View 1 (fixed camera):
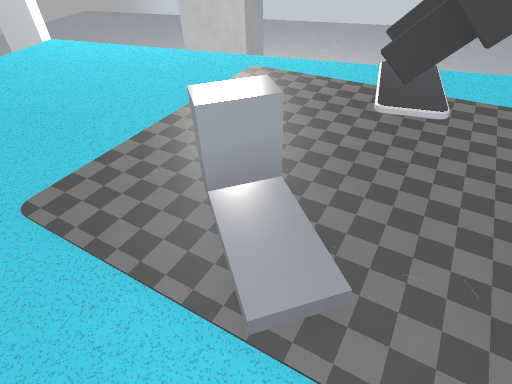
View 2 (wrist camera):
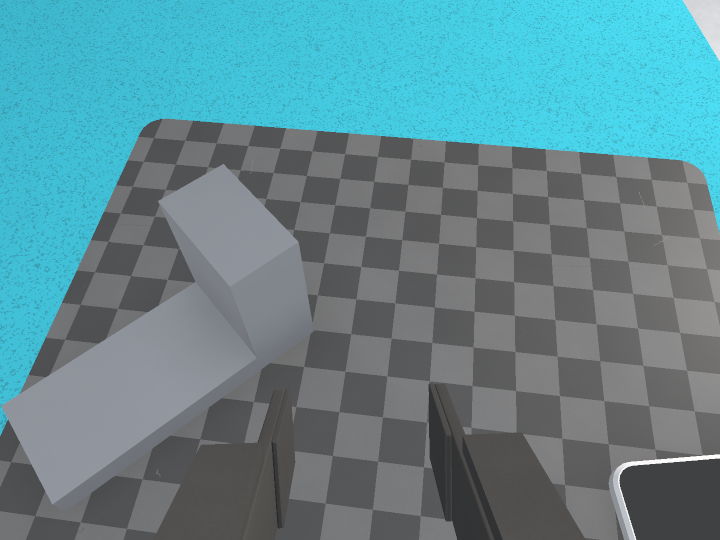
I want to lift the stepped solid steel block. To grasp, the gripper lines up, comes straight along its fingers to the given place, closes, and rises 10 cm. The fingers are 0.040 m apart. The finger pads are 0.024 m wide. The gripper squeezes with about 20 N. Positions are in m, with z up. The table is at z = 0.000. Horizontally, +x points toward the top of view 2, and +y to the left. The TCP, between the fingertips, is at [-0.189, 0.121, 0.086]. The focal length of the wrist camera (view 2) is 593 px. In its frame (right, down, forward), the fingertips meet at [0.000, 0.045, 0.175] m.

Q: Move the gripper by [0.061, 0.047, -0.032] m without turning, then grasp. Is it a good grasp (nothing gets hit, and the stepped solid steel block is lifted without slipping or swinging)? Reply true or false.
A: false
